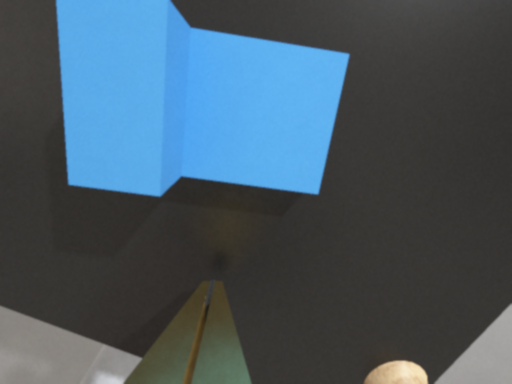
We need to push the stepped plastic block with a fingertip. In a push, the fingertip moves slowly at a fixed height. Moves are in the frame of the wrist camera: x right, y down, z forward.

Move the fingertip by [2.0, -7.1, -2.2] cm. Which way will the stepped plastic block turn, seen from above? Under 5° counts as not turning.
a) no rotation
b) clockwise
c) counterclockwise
c

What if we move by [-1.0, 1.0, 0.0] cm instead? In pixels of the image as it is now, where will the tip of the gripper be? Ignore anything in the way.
[195, 310]

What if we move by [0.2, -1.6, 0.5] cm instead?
[219, 260]

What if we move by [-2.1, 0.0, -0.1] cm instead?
[172, 293]
